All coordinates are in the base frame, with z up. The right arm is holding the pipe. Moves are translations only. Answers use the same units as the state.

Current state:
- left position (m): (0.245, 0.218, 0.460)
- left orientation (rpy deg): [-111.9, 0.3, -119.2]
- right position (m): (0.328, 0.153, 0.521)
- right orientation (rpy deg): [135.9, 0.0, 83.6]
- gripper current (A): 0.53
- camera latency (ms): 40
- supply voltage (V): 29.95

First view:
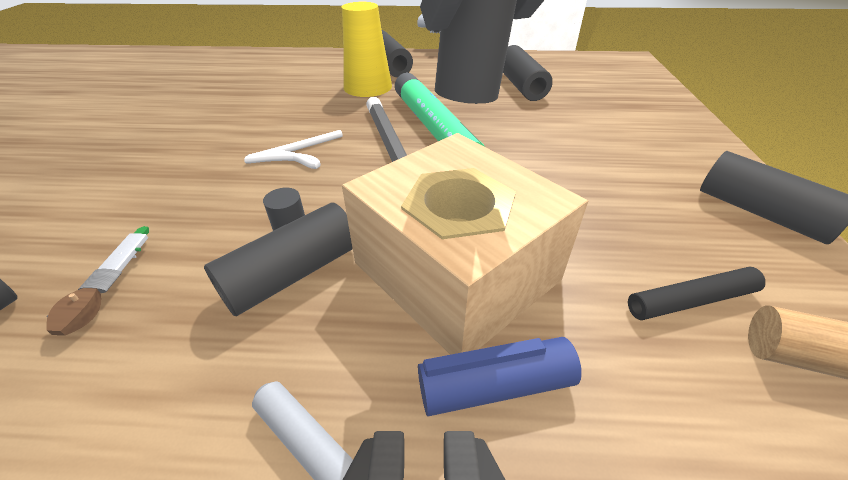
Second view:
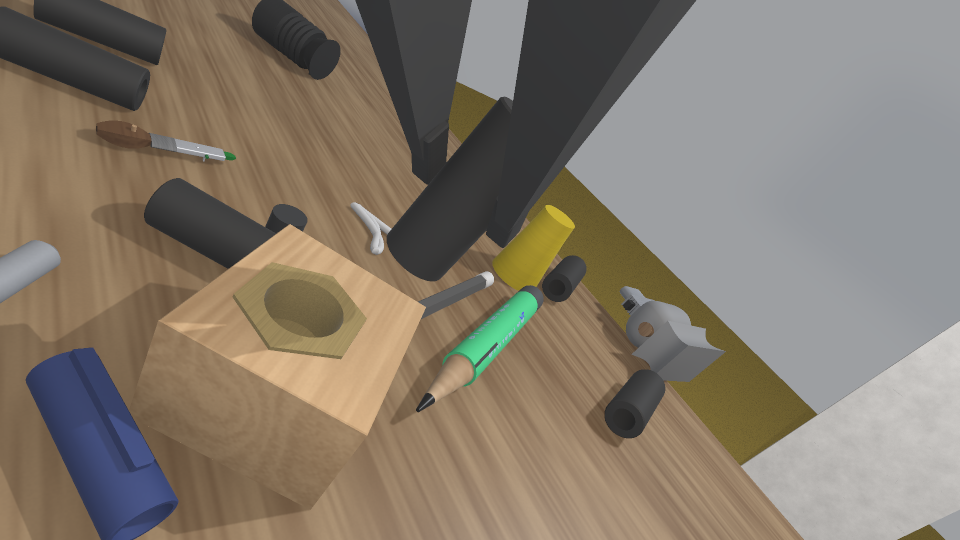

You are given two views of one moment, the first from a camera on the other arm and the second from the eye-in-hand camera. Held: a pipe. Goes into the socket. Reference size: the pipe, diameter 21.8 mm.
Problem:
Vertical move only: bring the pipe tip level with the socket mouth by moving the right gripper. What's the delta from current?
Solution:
(0.000, 0.000, -0.025)
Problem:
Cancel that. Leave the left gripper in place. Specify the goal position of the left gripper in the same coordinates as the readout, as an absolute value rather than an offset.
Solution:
(0.245, 0.218, 0.460)
